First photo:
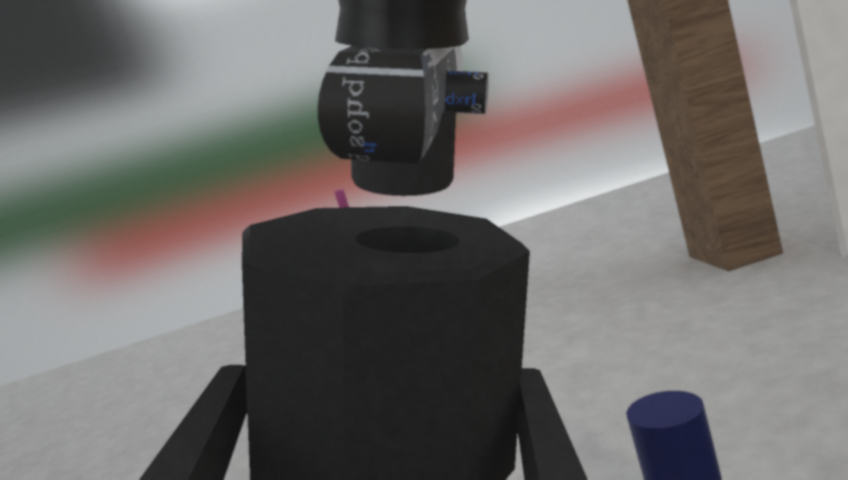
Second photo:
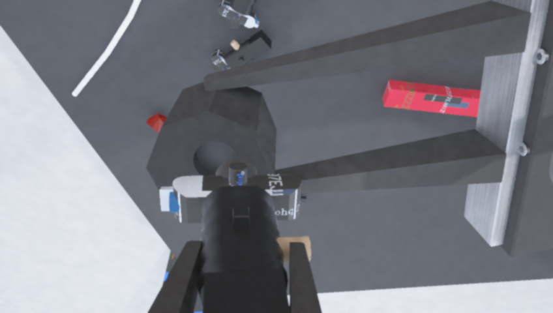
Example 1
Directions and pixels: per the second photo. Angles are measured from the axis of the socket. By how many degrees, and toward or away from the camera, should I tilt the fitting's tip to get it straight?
2 degrees, toward the camera.
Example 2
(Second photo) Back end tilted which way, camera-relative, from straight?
Toward the camera.
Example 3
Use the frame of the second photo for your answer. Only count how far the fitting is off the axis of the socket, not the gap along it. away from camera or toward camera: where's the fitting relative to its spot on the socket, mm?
toward camera, 2 mm
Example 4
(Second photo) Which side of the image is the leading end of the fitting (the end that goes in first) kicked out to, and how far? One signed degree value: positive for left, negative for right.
7°
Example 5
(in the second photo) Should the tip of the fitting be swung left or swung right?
It should be swung right.
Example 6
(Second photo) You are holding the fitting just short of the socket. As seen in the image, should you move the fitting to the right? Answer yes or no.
No
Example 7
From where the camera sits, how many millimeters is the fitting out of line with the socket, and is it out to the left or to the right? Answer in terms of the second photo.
7 mm, to the right
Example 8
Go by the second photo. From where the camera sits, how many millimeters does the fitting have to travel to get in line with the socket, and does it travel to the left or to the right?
7 mm, to the left
